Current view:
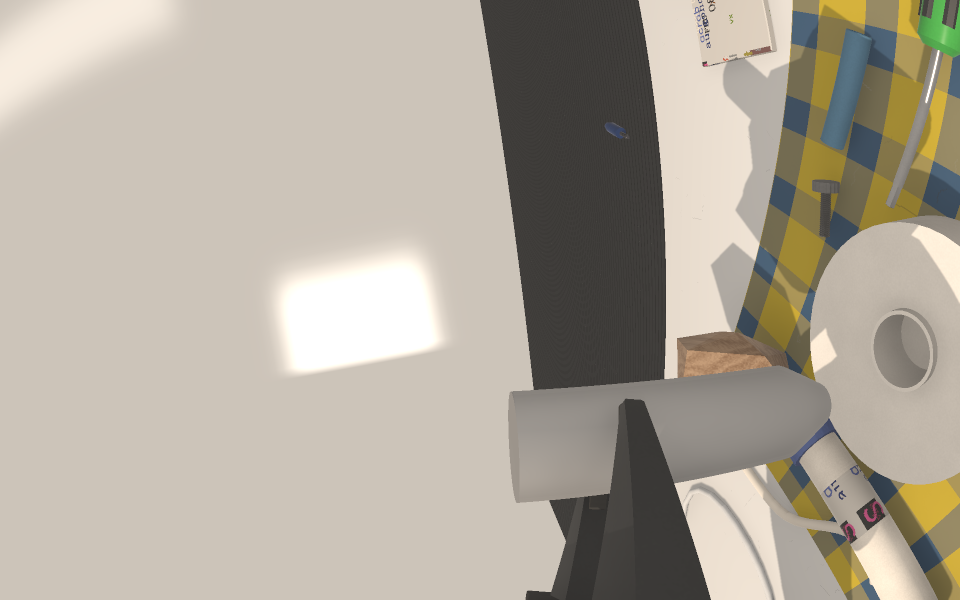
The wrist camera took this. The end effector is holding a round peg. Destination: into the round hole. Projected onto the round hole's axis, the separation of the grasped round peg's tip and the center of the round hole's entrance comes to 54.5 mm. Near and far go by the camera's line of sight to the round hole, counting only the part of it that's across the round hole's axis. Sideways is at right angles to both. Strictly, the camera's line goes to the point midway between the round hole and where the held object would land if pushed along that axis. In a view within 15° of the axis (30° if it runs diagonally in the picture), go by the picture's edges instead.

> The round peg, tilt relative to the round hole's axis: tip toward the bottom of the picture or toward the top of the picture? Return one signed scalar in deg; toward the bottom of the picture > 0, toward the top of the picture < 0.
9.6
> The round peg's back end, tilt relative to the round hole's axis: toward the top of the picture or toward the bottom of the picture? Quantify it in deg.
Up, 9.6 degrees
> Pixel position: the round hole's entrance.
[900, 351]
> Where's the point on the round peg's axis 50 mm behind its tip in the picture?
[676, 430]
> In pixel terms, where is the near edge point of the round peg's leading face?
[830, 397]
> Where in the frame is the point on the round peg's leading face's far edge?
[804, 410]
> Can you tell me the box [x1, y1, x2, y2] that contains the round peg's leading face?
[803, 382, 831, 425]
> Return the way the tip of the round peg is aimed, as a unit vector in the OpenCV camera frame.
[1.00, -0.04, 0.02]
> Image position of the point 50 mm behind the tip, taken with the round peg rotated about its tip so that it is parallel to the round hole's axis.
[683, 461]
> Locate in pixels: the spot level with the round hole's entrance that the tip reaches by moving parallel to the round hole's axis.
[903, 356]
